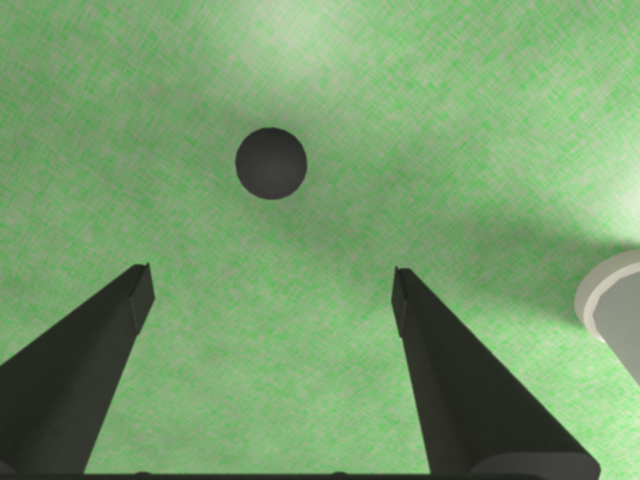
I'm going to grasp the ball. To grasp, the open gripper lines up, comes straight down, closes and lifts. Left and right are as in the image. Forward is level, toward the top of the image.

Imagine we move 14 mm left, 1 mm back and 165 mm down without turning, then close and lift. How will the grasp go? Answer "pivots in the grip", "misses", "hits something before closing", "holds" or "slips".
slips

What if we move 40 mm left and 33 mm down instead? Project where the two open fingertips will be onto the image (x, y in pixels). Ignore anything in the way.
(75, 234) and (283, 237)

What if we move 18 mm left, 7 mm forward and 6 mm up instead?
(87, 275) and (342, 279)

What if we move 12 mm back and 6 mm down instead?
(163, 298) and (387, 301)

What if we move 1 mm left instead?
(150, 280) and (390, 284)
